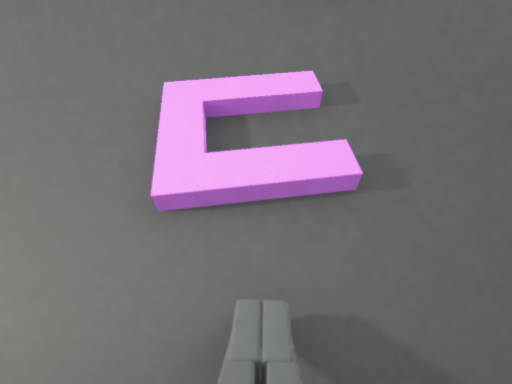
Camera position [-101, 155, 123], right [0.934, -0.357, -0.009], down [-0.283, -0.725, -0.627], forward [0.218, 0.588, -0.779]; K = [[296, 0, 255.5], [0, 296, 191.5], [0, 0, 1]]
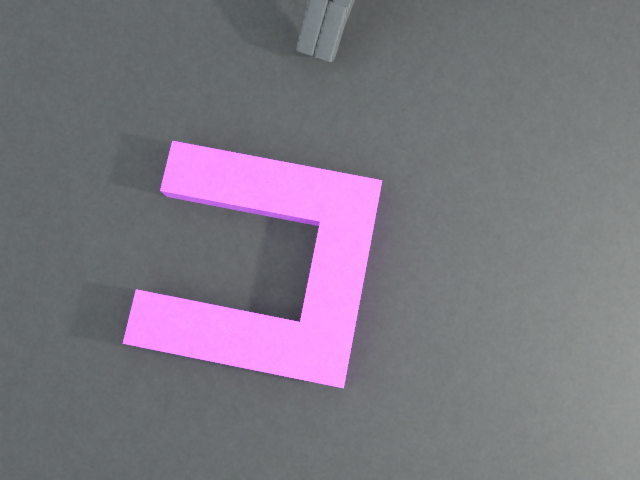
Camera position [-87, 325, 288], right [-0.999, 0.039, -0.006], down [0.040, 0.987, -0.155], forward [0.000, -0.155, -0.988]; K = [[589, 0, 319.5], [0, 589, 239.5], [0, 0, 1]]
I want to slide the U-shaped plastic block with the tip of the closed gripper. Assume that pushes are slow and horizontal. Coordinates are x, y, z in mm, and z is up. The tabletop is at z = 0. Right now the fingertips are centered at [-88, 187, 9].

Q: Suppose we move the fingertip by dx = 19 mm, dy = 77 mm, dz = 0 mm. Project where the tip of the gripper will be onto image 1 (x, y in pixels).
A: [241, 162]

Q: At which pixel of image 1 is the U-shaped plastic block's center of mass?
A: [236, 130]

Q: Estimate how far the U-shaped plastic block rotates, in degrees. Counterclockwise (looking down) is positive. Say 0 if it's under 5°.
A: 0

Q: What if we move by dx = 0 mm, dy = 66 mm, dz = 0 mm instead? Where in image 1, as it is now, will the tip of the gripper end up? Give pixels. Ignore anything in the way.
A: [213, 185]
